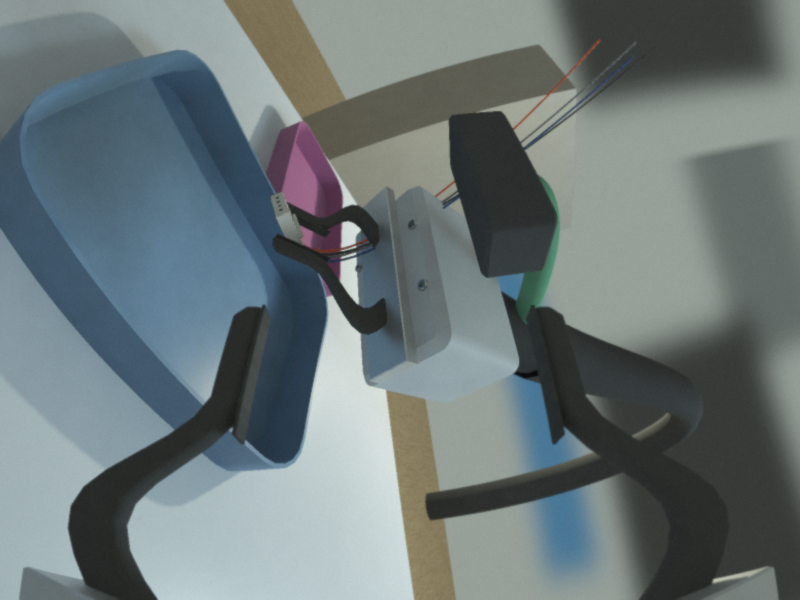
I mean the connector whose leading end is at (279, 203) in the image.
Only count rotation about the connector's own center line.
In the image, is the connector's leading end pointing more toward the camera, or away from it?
toward

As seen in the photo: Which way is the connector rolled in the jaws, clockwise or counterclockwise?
counterclockwise
